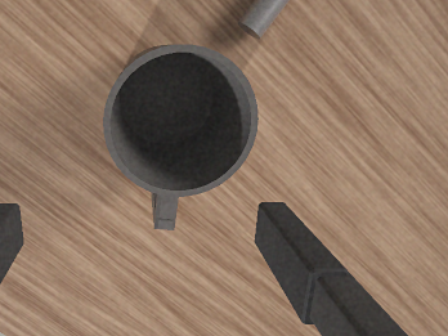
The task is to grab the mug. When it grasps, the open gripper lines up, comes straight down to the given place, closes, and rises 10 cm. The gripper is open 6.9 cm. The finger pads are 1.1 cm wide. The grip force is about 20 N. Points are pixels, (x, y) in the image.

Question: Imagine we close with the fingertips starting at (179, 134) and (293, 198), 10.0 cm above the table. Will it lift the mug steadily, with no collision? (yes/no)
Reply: no
